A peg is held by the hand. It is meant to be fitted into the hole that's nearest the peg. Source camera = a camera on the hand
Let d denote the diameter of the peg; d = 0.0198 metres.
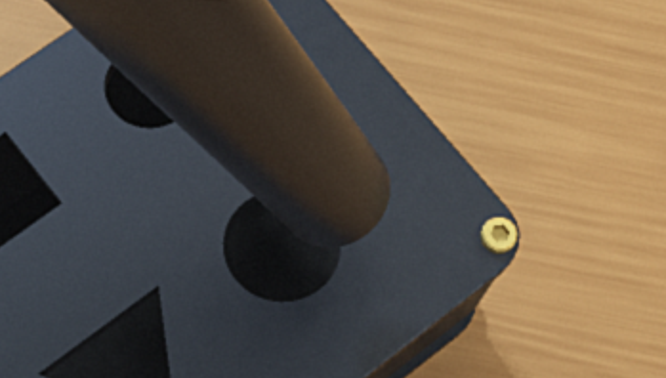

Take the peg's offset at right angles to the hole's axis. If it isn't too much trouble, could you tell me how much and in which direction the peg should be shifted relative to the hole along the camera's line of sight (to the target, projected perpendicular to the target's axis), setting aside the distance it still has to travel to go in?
3 mm toward the camera
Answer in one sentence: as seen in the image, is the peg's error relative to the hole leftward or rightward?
Its error is rightward.
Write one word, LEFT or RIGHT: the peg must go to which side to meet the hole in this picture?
LEFT
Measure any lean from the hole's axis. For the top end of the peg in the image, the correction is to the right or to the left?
right
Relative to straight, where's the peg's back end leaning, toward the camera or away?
It's leaning toward the camera.
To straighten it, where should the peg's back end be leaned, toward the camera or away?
It should be leaned away from the camera.
